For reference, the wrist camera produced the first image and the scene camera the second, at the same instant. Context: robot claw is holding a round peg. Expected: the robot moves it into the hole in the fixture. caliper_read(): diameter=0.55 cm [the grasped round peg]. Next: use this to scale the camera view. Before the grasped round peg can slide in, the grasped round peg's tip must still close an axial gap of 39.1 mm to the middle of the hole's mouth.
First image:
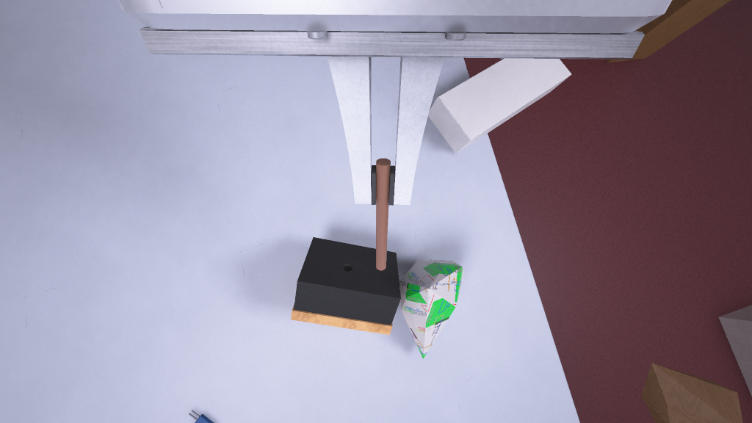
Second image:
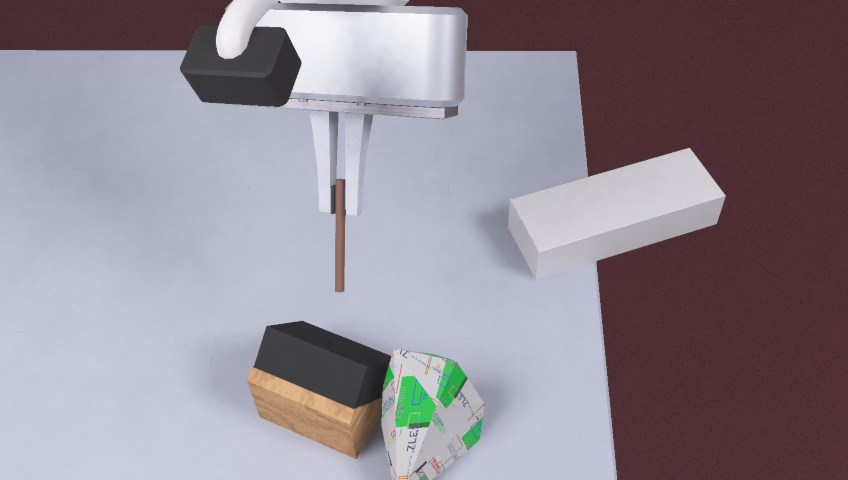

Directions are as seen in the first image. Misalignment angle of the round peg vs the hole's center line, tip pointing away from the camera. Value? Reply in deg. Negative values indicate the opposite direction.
+15
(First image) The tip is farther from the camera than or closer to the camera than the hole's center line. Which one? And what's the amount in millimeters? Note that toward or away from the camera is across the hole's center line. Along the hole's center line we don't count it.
closer, 38.9 mm
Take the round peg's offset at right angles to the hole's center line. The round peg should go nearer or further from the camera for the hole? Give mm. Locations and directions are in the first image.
Further, 38.9 mm.
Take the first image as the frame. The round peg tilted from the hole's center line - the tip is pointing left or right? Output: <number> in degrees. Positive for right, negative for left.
+11
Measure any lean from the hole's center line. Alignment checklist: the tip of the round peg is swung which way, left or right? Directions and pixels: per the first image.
right
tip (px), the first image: [381, 266]
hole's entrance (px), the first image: [347, 267]
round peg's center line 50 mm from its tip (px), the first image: [382, 191]
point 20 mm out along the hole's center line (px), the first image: [352, 245]
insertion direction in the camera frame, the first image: [-0.22, 0.86, 0.46]
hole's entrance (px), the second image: [325, 340]
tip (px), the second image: [339, 290]
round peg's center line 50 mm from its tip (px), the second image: [340, 204]
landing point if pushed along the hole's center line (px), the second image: [319, 355]
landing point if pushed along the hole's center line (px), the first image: [365, 316]
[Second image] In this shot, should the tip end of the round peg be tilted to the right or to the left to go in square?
It should be tilted to the left.
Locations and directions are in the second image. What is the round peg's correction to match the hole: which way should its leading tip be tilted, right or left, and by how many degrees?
Left, 16 degrees
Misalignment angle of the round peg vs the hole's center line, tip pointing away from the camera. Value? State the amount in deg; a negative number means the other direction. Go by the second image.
+8
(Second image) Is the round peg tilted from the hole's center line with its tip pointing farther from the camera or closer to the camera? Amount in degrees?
farther, 8°
